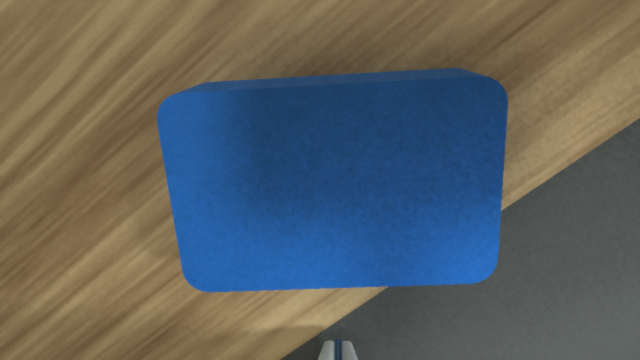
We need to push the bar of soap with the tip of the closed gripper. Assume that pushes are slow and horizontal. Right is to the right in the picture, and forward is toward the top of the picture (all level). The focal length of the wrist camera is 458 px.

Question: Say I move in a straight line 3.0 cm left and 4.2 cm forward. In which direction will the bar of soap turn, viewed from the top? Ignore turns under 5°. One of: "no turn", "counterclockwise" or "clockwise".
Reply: clockwise
